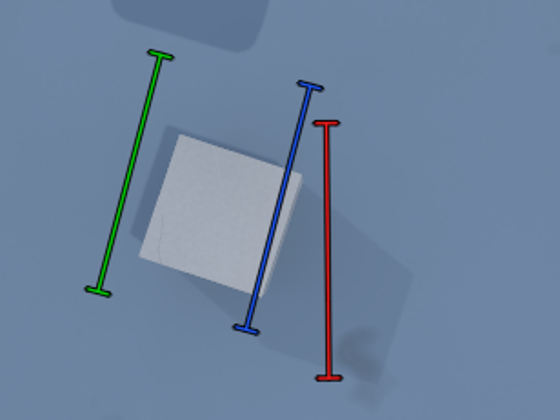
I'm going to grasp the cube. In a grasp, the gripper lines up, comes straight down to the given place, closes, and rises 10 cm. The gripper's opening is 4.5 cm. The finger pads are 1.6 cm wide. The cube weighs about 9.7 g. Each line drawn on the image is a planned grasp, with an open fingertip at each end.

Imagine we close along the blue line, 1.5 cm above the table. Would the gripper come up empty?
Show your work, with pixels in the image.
Open fingertips: [246, 329] and [310, 86]
Way in: clear.
The fingers overlap it by 0.7 cm from their tips.
Width at the pads: 2.1 cm
Once gripped, the pads press on it head-on.
Weight: about 9.7 g
Center of mass: [226, 217], 0.8 cm horizontally from the middle of where it's gripped
The pads can hold that.
Answer: No
